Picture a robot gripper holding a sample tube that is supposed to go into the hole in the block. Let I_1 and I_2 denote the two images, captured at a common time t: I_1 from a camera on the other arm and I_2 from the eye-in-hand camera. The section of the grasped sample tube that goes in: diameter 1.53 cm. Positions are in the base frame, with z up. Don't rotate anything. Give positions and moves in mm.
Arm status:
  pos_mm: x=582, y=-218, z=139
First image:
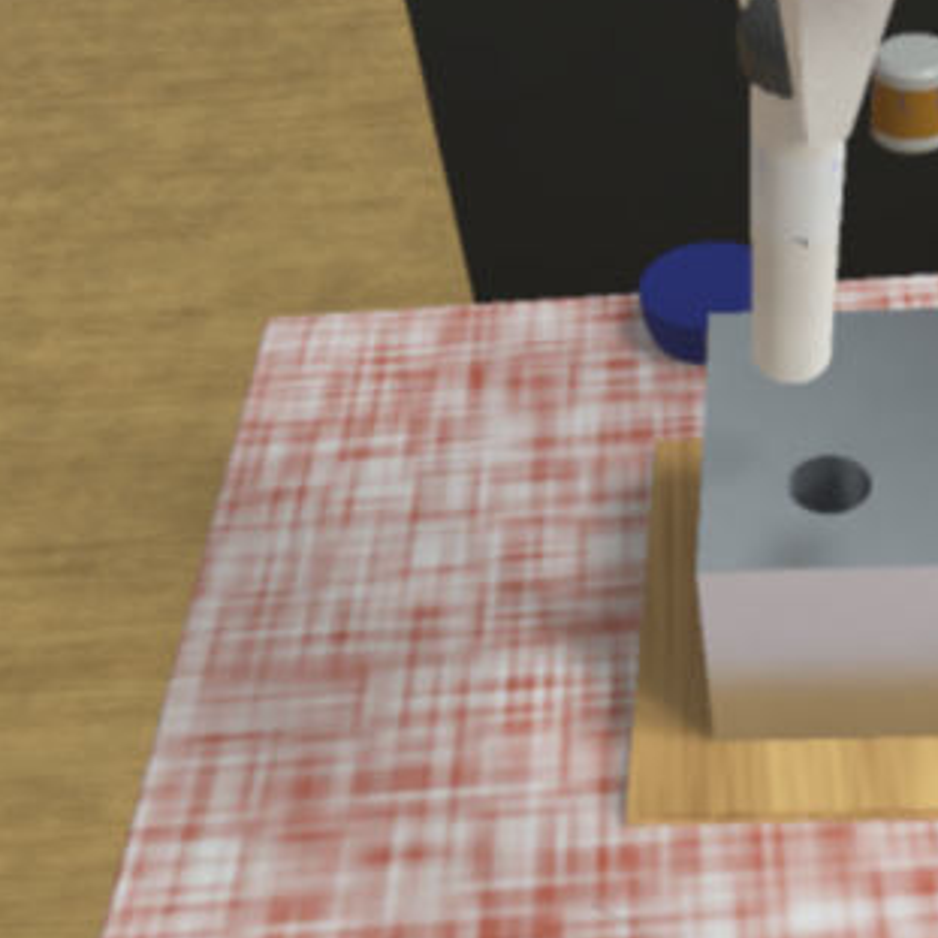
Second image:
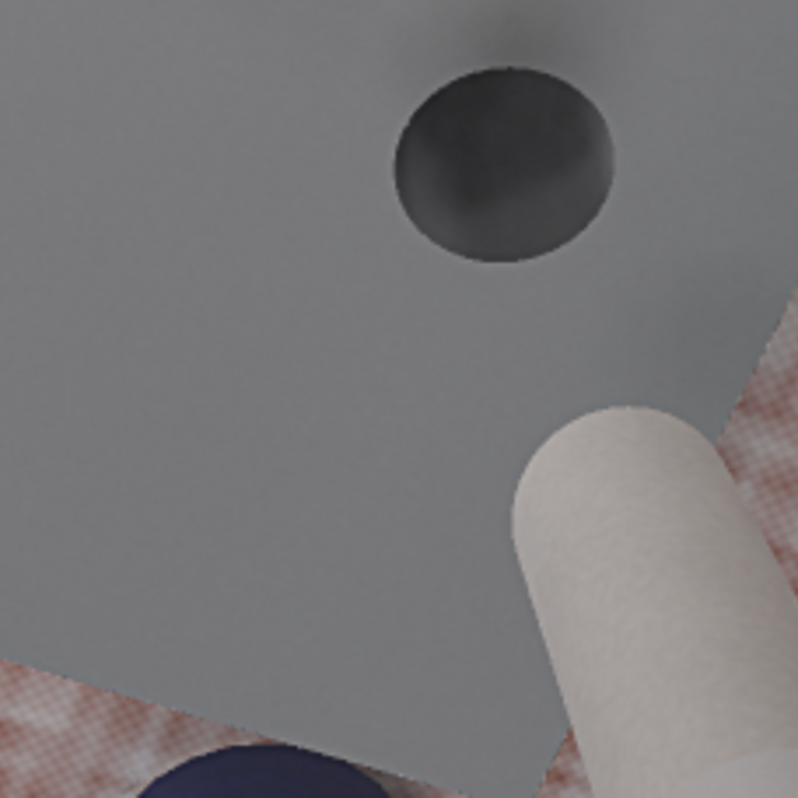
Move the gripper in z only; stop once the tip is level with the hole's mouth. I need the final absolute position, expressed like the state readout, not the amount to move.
x=582, y=-218, z=109

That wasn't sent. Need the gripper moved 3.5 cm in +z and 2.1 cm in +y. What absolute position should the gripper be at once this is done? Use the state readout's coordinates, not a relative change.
x=582, y=-197, z=174
